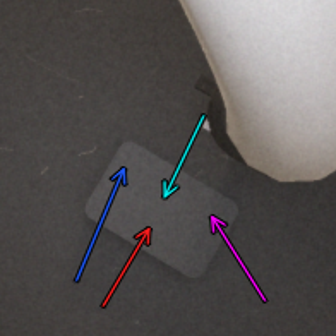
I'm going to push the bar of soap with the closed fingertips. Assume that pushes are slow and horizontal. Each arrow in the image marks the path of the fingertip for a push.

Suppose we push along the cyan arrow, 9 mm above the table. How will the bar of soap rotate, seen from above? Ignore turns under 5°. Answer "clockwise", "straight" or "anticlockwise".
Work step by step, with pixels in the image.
The push goes from (203, 115) to (164, 196).
In the image, it goes mostly down.
The center of mass is at (160, 209).
The push's line passes through the center of mass.
Pushing down, through the center of mass, slides it with almost no turn.
Answer: straight
